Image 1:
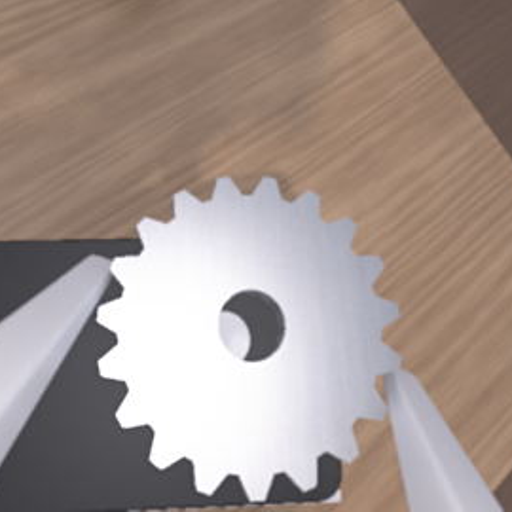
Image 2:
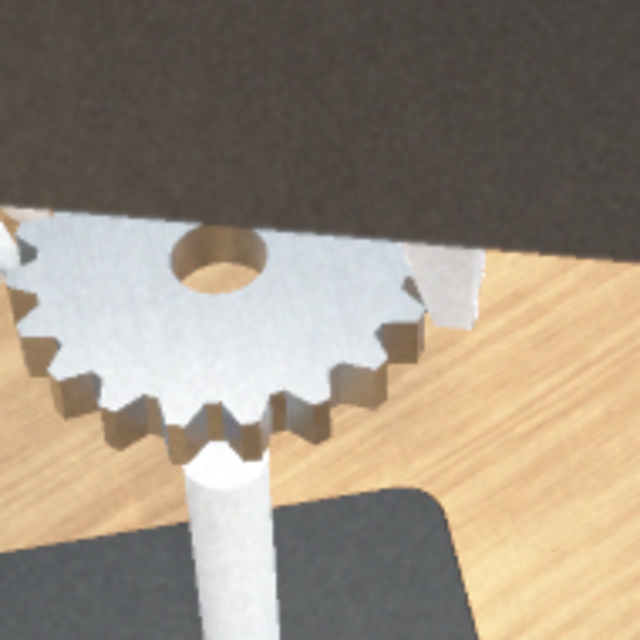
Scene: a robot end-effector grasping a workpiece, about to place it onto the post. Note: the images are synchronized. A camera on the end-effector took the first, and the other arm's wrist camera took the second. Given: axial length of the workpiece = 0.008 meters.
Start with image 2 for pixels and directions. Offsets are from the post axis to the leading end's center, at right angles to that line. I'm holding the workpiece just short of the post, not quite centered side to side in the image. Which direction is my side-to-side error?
Rightward.

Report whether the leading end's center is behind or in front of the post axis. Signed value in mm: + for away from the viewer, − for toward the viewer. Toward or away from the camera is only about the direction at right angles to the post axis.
+0.5
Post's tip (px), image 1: (223, 339)
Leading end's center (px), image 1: (246, 328)
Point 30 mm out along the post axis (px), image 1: (236, 331)
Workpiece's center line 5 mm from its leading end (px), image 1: (249, 326)
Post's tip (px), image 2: (224, 454)
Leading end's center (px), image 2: (222, 299)
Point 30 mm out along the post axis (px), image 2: (212, 321)
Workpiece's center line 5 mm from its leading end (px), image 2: (219, 274)
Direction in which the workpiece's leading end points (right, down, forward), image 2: [0.18, 0.53, 0.83]
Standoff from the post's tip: 33.7 mm
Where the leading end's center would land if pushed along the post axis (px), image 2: (235, 450)
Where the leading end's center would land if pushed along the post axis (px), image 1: (229, 337)
